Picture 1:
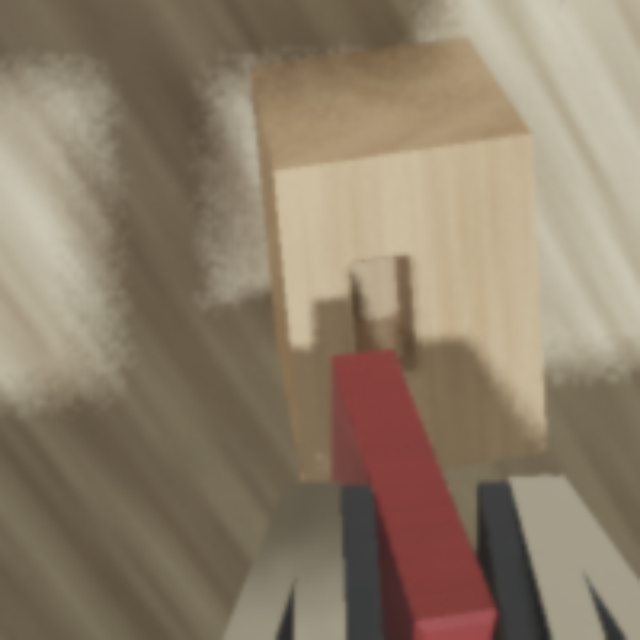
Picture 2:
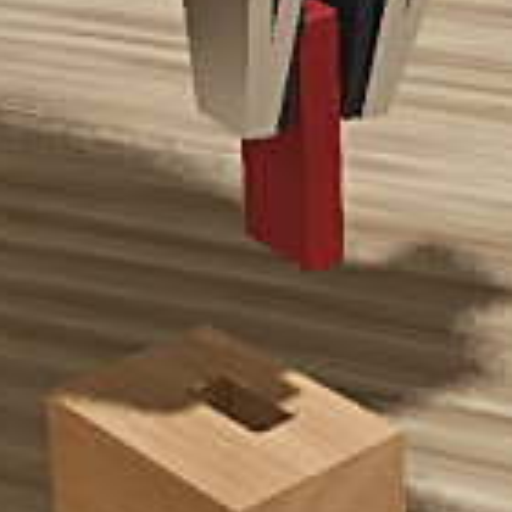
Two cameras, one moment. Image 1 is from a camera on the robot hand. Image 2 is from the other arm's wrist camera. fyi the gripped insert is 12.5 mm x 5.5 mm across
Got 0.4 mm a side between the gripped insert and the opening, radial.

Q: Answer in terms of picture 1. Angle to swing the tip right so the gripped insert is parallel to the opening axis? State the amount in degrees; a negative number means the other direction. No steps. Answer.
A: 2
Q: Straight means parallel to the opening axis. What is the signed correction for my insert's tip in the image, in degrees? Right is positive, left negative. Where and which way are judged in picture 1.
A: 2°
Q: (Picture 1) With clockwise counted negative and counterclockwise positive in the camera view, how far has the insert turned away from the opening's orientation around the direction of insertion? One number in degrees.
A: -5°
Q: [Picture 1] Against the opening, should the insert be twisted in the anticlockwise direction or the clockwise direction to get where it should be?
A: anticlockwise
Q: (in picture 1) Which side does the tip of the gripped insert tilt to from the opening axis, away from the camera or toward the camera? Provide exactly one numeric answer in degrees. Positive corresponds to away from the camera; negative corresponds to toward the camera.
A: 1
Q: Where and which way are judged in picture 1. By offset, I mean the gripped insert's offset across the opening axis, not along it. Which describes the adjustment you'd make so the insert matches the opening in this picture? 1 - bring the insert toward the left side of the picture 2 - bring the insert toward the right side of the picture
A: 2
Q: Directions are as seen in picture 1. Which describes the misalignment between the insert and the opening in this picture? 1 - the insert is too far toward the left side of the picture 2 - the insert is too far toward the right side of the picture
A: 1
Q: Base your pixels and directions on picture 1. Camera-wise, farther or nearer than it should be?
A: Nearer
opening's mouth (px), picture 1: (384,321)
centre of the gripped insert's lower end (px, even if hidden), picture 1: (361,415)
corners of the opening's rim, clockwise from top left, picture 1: (349,267), (410,257), (419,373), (359,384)
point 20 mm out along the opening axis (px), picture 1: (426,446)
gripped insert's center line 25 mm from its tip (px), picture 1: (430,624)
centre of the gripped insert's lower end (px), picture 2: (294,248)
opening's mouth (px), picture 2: (241,401)
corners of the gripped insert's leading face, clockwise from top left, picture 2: (249,236), (280,224), (340,261), (309,274)
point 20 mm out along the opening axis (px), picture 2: (234,253)
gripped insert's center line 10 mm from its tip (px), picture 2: (291,173)
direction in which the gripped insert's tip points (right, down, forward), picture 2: [0.06, 0.91, 0.40]
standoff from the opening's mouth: 20.4 mm
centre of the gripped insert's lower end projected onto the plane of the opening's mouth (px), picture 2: (300,399)
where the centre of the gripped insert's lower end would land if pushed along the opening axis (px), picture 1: (327,290)
